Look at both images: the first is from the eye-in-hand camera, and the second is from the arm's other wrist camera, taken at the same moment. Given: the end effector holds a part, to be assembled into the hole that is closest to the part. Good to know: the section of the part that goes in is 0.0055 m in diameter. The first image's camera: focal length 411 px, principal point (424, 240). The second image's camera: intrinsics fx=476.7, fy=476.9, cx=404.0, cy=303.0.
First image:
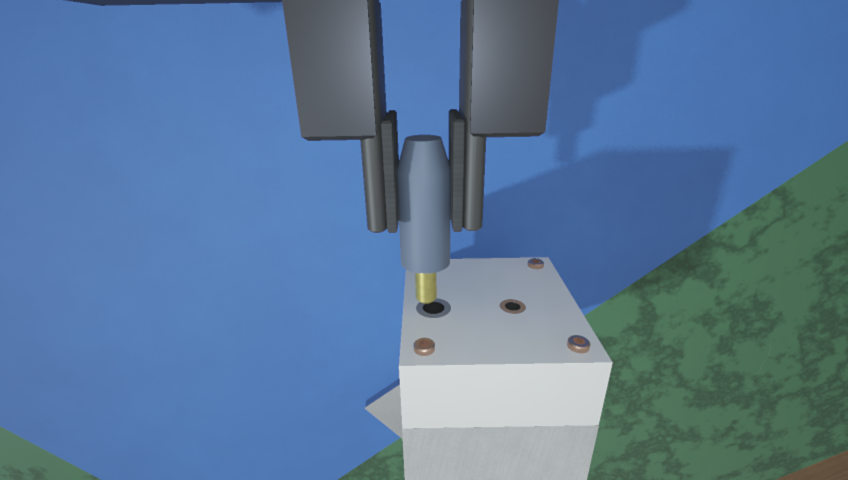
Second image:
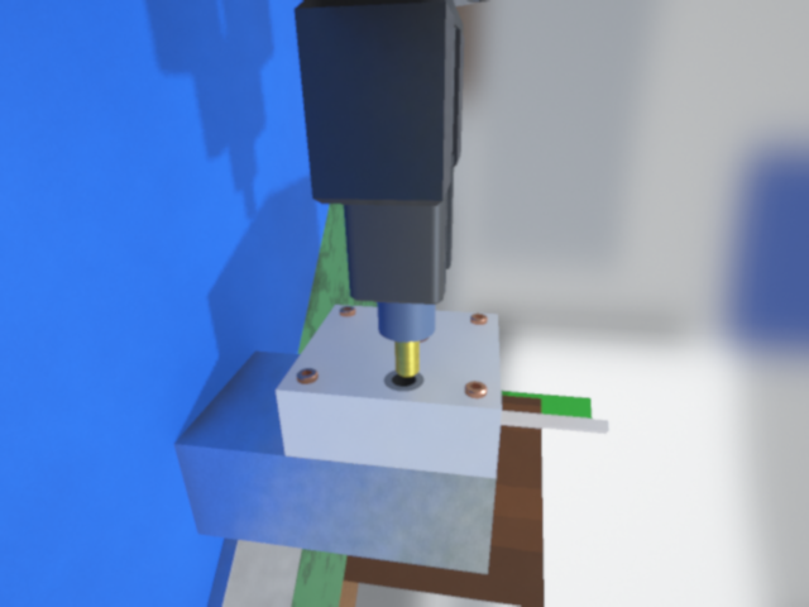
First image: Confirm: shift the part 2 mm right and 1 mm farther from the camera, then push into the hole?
Yes. It's already straight, so go ahead.
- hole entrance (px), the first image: (433, 307)
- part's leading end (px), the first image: (426, 299)
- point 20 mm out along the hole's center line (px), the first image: (433, 239)
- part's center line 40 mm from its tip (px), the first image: (423, 143)
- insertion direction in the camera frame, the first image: [0.02, 0.91, 0.42]
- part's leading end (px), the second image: (407, 372)
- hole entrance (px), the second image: (403, 379)
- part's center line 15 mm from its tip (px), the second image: (406, 311)
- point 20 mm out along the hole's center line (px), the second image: (402, 300)
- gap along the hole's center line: 3 mm
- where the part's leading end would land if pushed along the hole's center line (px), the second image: (407, 384)
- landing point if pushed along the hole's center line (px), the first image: (426, 310)
